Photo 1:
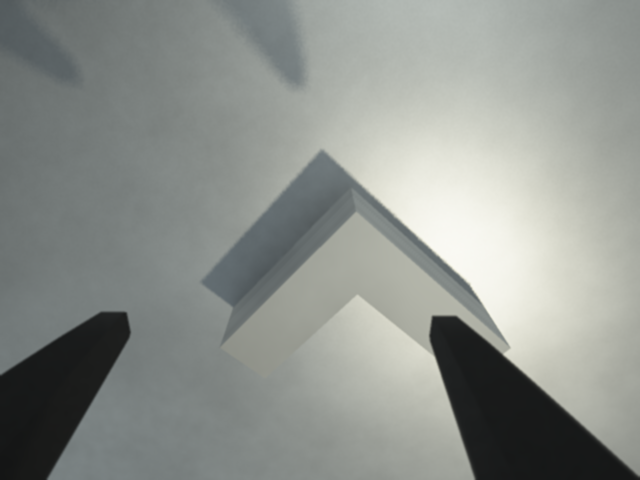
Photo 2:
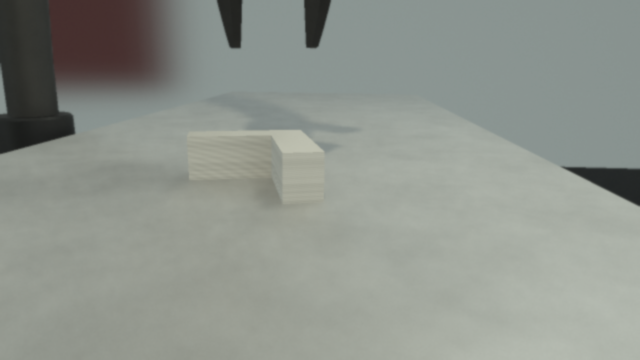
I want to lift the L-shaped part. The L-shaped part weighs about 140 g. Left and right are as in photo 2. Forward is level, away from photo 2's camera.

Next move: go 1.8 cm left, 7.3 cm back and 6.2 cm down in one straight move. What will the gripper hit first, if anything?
Nothing
